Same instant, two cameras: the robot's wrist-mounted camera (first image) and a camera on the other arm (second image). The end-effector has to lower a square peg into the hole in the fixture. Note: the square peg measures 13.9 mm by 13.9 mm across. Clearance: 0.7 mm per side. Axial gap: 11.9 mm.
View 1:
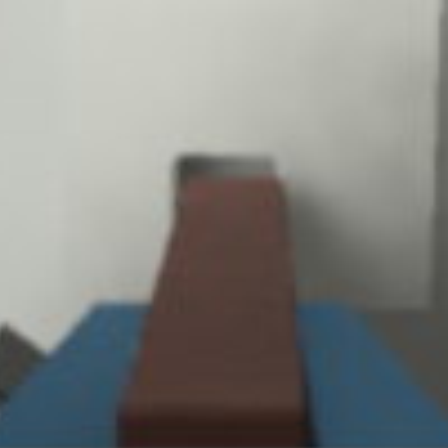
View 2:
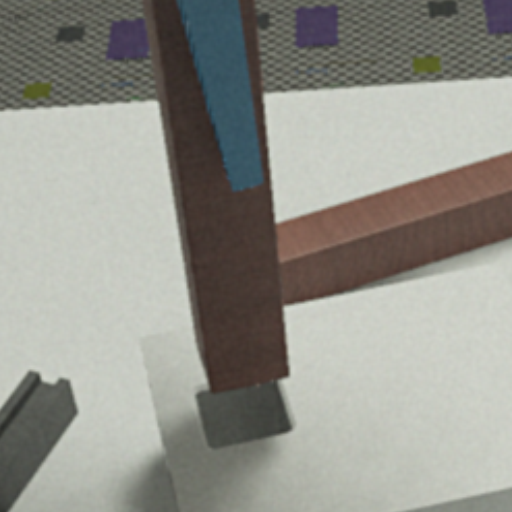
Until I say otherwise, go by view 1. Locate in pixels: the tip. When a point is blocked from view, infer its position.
(234, 225)
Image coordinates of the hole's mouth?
(225, 208)
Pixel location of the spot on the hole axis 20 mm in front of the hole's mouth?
(226, 251)
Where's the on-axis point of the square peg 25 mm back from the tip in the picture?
(229, 285)
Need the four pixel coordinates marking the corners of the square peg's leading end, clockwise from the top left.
(189, 179), (280, 180), (279, 270), (189, 269)
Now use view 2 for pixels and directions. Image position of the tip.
(242, 362)
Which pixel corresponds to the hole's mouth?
(242, 408)
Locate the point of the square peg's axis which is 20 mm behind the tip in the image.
(231, 268)
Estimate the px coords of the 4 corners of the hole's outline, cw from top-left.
(193, 389), (275, 371), (293, 429), (208, 447)
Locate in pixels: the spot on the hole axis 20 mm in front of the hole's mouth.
(230, 324)
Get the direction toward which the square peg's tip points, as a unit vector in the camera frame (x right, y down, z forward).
[0.07, 0.69, 0.72]
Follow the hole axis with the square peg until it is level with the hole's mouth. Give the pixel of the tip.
(249, 411)
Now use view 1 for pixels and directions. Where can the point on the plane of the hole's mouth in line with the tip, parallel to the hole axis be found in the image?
(233, 201)
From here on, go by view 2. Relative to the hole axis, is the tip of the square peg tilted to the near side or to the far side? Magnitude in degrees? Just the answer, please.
2° to the near side
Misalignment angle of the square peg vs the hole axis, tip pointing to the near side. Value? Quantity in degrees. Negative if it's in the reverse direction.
+2
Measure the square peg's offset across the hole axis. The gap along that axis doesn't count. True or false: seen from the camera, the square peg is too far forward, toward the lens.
True
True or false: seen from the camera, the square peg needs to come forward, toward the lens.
False
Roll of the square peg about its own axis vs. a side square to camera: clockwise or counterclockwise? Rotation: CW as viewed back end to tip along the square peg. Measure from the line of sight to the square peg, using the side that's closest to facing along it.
counterclockwise
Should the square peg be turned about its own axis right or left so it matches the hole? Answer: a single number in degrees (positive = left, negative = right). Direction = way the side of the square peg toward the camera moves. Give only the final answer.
+1
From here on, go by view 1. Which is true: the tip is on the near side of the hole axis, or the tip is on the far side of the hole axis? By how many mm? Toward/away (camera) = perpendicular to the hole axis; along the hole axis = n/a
1 mm to the near side
